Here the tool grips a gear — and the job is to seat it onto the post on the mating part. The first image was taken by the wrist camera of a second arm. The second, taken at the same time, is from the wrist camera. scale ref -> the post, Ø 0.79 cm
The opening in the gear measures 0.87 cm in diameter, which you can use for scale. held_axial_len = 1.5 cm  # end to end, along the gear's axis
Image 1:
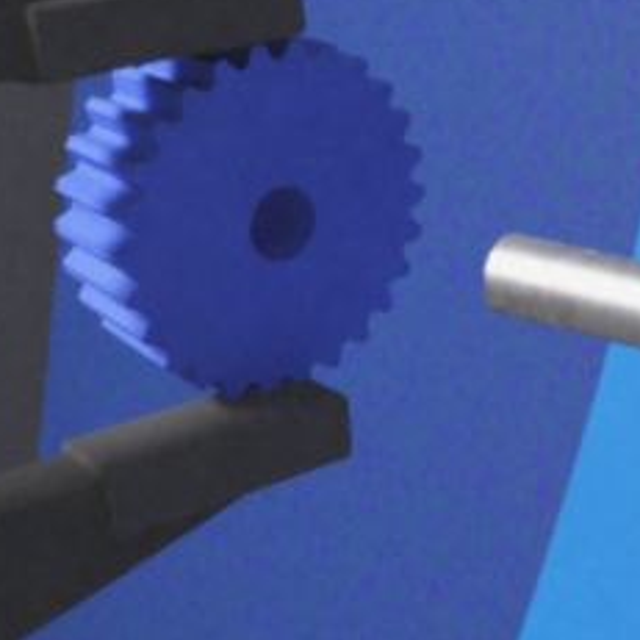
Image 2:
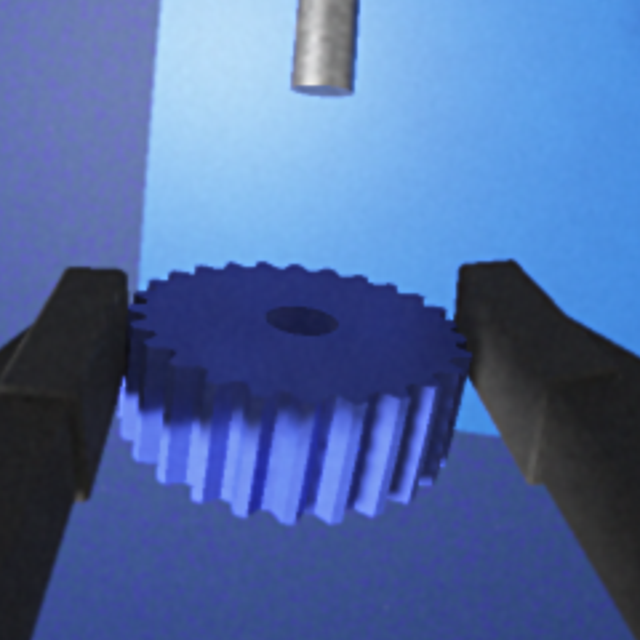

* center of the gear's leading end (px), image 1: [283, 224]
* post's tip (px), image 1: [505, 273]
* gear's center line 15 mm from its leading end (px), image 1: [211, 192]
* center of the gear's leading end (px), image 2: [301, 320]
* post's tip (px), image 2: [322, 91]
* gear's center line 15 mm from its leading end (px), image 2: [284, 425]
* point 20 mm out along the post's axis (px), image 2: [308, 255]
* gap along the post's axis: 28 mm
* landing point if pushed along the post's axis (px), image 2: [322, 91]
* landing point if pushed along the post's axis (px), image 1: [505, 273]
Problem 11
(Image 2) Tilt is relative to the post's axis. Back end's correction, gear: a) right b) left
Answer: a
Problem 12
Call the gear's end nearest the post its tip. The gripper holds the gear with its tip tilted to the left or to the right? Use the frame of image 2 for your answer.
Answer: The tip is tilted to the right.
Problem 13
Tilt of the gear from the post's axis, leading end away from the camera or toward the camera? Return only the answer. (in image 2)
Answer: toward
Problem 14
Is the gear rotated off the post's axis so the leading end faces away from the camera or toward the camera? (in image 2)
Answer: toward
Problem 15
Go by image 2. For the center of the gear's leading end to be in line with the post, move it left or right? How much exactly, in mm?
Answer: 0 mm
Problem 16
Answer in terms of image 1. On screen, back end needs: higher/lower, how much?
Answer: Lower, 7°
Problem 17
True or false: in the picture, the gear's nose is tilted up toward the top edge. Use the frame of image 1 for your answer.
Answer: False
